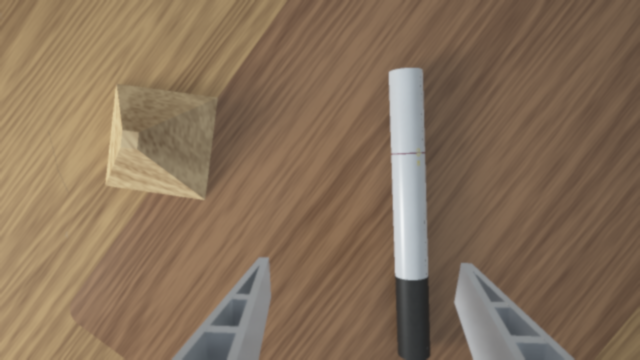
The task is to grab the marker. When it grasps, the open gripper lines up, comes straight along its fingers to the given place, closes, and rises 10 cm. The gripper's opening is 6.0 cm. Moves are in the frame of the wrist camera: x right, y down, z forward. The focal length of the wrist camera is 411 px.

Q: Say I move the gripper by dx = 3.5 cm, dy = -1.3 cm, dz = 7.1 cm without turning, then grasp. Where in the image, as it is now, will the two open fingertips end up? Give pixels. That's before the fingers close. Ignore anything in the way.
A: (358, 218) and (481, 221)

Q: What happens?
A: It's held firmly, and lifts cleanly.

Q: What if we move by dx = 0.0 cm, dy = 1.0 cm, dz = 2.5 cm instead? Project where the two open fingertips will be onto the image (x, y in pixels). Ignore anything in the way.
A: (277, 287) and (435, 292)

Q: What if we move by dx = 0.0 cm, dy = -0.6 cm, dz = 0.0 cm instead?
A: (270, 257) and (457, 263)
